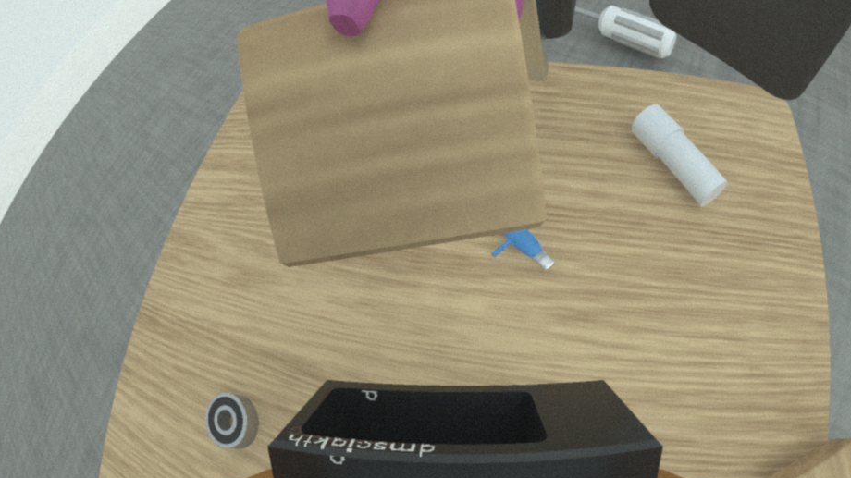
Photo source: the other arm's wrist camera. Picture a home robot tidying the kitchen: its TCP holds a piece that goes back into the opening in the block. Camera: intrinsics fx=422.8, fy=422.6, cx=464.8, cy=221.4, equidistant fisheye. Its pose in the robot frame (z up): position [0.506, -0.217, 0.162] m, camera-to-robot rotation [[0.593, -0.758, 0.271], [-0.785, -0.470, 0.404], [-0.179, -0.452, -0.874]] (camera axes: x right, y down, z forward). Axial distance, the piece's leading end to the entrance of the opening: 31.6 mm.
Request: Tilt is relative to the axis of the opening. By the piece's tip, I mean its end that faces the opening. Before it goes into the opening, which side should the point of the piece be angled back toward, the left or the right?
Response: It should be angled back toward the left.

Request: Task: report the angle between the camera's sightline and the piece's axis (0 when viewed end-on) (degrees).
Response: 76

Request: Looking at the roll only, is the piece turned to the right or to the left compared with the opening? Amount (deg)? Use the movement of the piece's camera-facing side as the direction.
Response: 2° right

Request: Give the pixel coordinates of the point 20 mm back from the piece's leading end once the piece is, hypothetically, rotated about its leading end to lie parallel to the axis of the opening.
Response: [414, 106]

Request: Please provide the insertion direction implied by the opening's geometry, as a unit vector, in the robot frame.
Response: [-0.76, -0.47, -0.45]

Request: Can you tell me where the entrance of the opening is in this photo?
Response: [425, 414]

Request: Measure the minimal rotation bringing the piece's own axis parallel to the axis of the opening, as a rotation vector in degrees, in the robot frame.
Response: [-6, 14, -5]

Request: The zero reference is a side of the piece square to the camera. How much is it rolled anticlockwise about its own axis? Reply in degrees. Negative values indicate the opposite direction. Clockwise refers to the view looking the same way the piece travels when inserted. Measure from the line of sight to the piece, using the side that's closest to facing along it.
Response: -7

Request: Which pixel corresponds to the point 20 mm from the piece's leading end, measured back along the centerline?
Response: [390, 103]

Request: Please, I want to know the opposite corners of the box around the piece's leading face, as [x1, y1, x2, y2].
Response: [285, 202, 541, 267]

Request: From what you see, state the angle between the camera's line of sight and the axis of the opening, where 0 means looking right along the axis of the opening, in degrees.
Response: 64

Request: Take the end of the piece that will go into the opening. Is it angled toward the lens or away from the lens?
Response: Away from the lens

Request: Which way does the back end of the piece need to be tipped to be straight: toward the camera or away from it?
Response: The back end needs to be tipped away from the camera.

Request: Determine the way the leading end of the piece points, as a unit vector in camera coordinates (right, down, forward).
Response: [0.15, 0.96, 0.23]

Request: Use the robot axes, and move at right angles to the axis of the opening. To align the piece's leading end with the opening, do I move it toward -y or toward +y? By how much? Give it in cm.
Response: 0.0 cm

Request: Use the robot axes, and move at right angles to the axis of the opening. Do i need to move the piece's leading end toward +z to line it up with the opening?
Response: no

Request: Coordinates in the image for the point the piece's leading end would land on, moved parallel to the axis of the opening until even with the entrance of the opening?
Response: [417, 419]

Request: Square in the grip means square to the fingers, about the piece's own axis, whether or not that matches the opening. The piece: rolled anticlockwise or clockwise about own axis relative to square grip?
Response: anticlockwise

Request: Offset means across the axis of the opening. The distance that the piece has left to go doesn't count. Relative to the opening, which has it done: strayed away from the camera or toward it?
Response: toward

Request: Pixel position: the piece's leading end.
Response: [413, 231]
